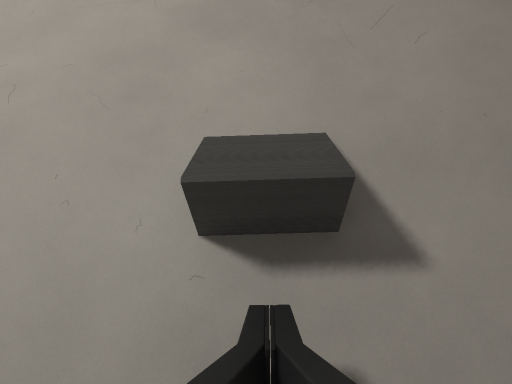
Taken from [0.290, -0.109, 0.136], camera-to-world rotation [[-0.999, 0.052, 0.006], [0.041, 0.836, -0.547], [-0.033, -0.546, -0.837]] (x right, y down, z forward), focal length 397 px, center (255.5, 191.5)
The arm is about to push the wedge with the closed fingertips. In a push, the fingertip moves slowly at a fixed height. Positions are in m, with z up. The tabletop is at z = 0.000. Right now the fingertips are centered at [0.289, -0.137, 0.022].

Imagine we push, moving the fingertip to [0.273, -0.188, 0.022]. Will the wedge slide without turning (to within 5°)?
No.
